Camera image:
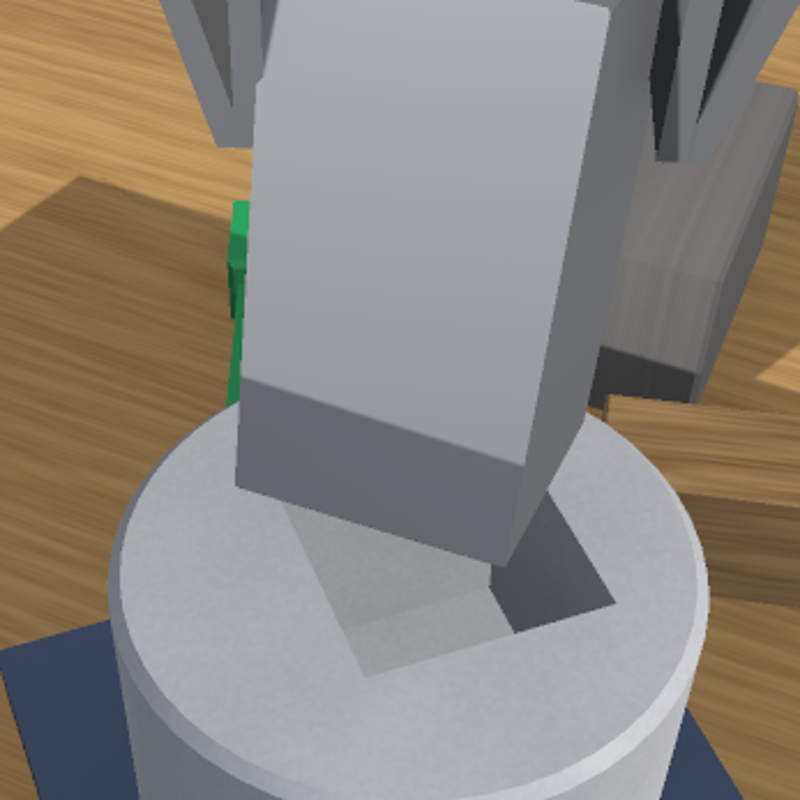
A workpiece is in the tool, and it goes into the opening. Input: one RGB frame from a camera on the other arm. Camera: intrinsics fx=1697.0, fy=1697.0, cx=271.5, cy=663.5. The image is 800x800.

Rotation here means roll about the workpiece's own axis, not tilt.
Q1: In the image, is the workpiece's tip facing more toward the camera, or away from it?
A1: Away
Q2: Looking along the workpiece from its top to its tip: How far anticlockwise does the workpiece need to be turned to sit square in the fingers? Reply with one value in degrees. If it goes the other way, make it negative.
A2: 19
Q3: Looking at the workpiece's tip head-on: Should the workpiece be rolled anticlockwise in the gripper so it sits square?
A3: No
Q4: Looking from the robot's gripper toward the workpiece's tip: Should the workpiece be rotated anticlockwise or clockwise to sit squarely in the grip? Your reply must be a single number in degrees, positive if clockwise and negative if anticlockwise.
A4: -19
